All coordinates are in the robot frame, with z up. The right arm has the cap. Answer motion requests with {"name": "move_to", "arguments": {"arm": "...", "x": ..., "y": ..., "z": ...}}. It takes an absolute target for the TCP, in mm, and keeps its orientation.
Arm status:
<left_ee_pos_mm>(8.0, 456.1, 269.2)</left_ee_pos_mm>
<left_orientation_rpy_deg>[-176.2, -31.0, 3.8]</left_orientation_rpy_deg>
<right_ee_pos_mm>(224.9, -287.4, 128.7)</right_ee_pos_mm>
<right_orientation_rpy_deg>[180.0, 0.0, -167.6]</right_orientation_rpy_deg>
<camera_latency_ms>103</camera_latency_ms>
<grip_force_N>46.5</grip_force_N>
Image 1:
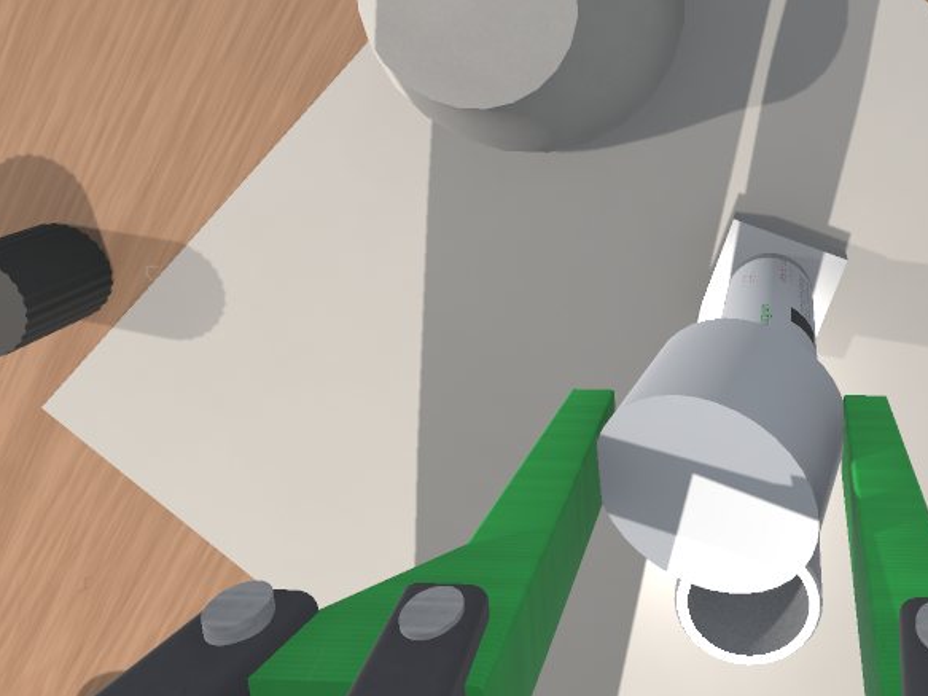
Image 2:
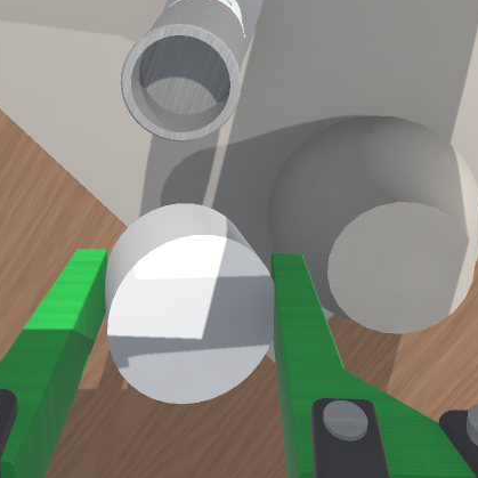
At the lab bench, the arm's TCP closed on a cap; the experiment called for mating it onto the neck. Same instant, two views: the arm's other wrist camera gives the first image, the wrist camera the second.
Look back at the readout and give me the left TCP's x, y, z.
(8.0, 456.1, 269.2)

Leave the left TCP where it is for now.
{"name": "move_to", "arguments": {"arm": "left", "x": 8.0, "y": 456.1, "z": 269.2}}
